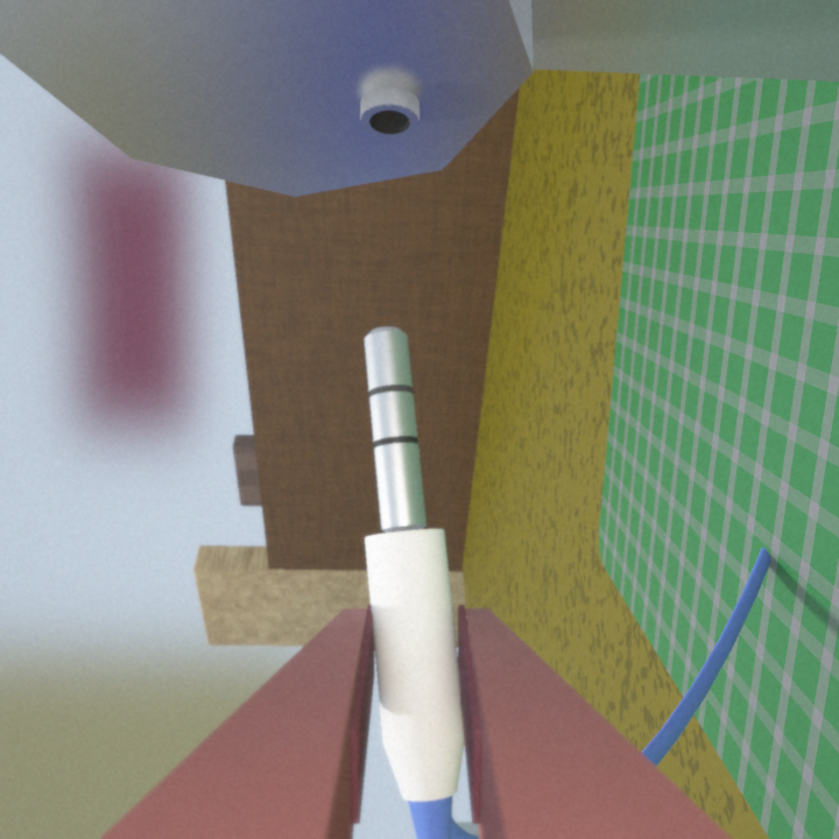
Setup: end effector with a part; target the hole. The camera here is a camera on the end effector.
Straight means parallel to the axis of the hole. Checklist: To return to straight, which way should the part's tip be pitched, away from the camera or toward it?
The tip should be pitched 2° away from the camera.
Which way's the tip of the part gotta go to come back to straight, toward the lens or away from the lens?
Away
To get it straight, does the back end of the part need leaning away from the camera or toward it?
Toward the camera
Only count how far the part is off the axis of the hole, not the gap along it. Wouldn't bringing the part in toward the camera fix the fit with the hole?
No
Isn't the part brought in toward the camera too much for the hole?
Yes
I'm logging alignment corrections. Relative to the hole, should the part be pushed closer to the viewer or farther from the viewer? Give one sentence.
It should be pushed farther from the viewer.
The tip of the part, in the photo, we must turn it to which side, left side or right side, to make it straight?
right
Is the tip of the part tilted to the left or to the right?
The tip is tilted to the left.
